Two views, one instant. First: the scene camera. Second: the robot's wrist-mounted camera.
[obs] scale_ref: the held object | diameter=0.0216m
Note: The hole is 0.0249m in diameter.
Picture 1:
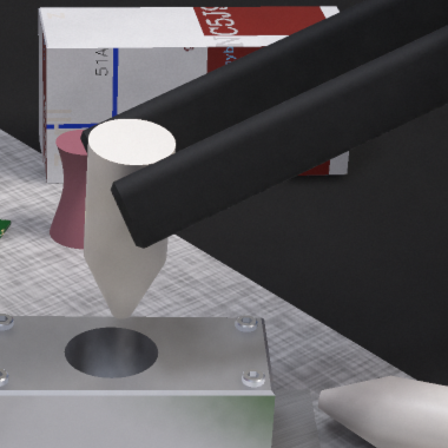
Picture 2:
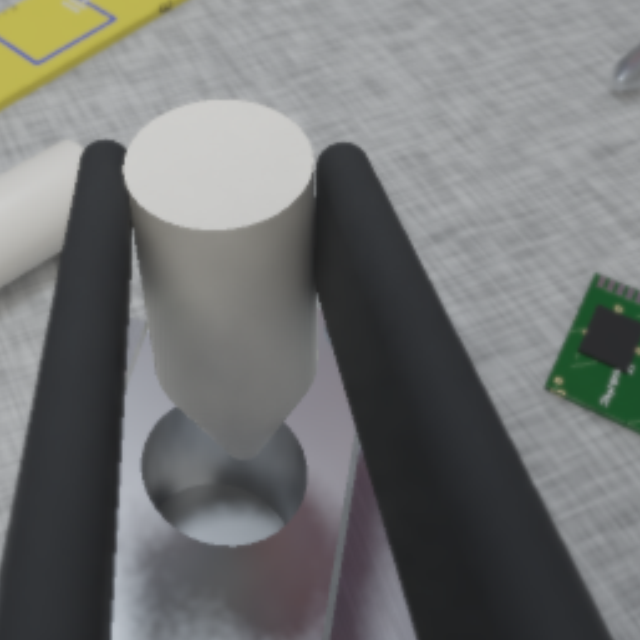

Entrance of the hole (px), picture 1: (111, 352)
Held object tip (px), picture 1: (121, 312)
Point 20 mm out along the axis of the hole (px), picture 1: (112, 288)
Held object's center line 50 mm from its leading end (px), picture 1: (131, 155)
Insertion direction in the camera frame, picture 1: [-0.09, 0.86, 0.50]
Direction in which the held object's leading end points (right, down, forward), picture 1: [-0.14, 0.81, 0.58]
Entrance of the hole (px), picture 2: (223, 466)
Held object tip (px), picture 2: (243, 442)
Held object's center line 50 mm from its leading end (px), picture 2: (219, 186)
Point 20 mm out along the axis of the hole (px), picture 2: (229, 382)
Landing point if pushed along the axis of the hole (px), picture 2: (239, 485)
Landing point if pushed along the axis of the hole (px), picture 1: (120, 346)
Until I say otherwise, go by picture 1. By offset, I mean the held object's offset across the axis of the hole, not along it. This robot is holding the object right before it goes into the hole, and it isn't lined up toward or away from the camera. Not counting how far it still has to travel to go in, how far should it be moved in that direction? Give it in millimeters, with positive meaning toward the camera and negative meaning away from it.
+3.0 mm
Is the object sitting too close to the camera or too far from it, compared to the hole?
Too far
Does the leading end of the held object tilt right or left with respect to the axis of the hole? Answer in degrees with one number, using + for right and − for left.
-2
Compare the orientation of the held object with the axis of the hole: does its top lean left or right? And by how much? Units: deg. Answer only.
Right, 2 deg
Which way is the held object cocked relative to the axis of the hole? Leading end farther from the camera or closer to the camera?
Farther
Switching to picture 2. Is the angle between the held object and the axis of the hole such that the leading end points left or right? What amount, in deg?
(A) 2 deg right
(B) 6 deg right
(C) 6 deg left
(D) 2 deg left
B
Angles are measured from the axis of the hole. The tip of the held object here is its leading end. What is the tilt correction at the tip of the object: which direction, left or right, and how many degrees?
Left, 6°
